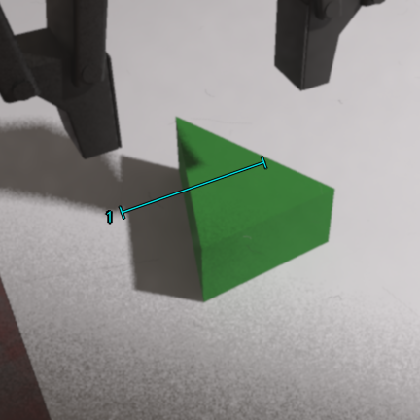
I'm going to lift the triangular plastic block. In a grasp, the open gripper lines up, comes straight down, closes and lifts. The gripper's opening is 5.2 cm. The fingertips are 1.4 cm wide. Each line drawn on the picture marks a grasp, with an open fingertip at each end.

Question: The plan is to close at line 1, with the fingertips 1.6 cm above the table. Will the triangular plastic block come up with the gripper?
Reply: Yes.
